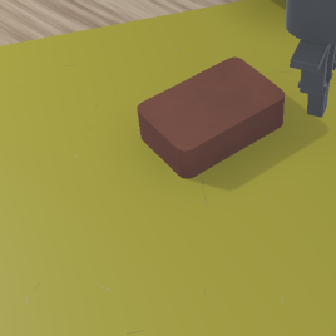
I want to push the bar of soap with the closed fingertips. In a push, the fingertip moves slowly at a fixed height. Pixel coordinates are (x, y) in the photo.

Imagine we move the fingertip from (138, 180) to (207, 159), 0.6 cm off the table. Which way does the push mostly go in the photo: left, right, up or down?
right

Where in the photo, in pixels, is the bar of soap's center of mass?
(212, 115)

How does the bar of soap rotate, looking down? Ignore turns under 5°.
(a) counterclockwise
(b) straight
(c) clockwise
a
